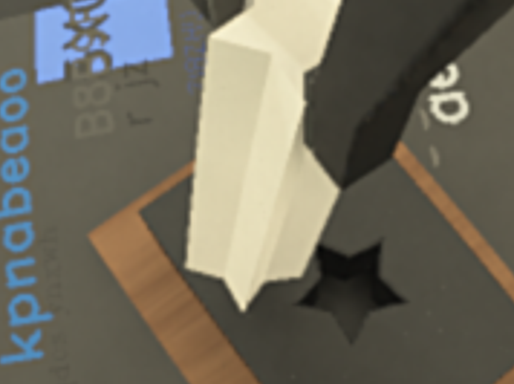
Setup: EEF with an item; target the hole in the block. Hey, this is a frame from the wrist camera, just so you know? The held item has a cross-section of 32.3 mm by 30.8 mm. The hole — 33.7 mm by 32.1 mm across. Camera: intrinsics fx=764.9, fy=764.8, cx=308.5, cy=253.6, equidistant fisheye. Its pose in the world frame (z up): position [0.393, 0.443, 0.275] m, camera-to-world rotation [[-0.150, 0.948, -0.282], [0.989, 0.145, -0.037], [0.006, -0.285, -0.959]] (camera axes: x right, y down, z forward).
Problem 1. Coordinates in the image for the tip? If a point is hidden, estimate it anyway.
[244, 254]
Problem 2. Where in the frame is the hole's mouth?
[350, 284]
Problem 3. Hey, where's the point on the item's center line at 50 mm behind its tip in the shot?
[267, 164]
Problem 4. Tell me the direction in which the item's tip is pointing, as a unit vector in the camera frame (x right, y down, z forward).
[-0.18, 0.41, 0.90]
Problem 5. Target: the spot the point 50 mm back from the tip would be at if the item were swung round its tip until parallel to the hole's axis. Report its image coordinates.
[227, 190]
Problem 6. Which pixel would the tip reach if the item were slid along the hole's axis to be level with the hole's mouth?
[250, 278]
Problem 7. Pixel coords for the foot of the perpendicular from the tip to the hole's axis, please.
[355, 262]
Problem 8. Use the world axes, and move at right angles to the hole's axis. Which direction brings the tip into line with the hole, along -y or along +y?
+y
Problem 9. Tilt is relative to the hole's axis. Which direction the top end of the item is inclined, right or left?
It is inclined to the right.
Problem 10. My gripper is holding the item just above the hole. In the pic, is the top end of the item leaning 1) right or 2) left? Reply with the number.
1
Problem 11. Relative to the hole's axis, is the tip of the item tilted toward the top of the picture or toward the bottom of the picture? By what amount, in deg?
Down, 7.7°
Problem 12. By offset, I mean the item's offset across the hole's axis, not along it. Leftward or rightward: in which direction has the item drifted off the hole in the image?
Leftward
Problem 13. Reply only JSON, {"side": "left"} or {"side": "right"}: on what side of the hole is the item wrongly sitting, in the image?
{"side": "left"}
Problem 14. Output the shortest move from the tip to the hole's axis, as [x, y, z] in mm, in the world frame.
[-2.6, 31.2, 0.0]
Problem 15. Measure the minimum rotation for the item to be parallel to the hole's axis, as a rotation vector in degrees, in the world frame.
[9, 9, 0]
